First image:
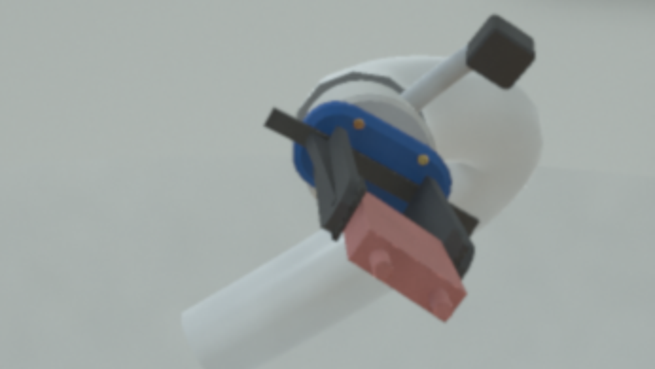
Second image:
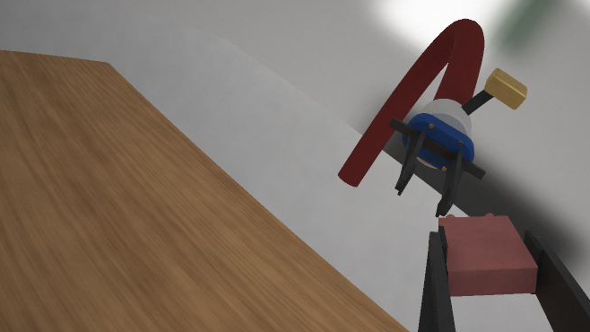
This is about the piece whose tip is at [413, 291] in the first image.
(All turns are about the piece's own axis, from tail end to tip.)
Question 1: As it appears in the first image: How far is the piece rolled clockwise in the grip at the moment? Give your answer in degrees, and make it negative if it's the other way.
5
